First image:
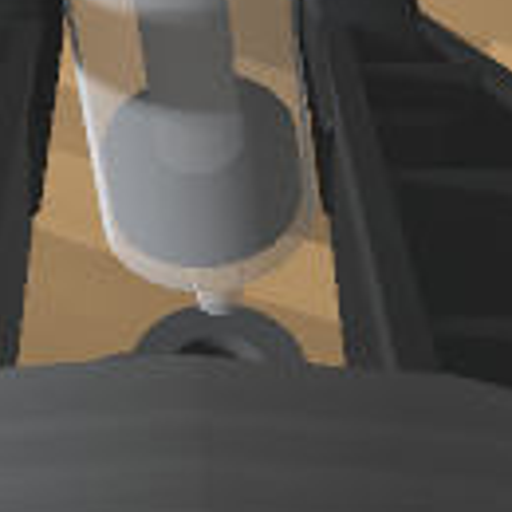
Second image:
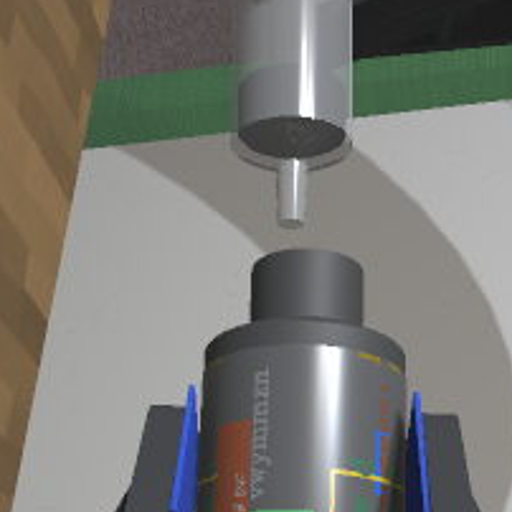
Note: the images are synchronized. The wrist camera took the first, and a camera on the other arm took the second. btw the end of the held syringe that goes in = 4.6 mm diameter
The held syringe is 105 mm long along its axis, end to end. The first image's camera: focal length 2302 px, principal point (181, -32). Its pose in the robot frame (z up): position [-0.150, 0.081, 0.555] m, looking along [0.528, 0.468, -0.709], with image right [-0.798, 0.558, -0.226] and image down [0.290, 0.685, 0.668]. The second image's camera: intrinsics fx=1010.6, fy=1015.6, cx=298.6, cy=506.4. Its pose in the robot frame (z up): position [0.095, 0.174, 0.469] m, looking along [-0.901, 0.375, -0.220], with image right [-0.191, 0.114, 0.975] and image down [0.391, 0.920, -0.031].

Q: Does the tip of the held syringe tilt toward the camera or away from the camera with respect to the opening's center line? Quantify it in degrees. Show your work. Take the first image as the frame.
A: Tip at (220, 298)
30 mm back along its center line: (186, 38)
If it were straight, that would be at (225, 44)
The difference has a component of 6.3 px away from the camera
At about 9.79 px/mm, that's 6.3 / 9.79 = 0.6 mm
Its rear end leans asin(0.6 / 30) = 1° that way, so its tip points toward the camera
=> toward, 1°
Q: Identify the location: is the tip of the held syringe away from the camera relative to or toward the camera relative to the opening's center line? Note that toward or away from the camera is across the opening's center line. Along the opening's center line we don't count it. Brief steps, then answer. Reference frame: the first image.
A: The first image: tip at (220, 298), opening at (218, 375)
The second image: tip at (291, 224), opening at (307, 273)
Let g be the gap along the axis, d the offset away from the first image's camera, and s the offset to the right in the first image
s ≈ 0.1 mm
In the first image it looks 6.3 mm out along the axis: 0.59 g + 0.81 d = 6.3
In the second image it looks 6.6 mm out along the axis: 0.91 g - 0.01 d - 0.42 s = 6.6
Solving: g = 7.3 mm, d = 2.4 mm
=> away
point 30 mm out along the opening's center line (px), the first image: (222, 136)
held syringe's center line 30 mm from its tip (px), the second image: (292, 17)
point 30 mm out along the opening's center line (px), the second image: (313, 76)
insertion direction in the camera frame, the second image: [-0.03, 0.98, -0.21]
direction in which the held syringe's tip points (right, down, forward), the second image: [-0.01, 0.99, -0.11]
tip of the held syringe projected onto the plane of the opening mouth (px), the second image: (289, 273)
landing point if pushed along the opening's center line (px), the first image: (219, 351)
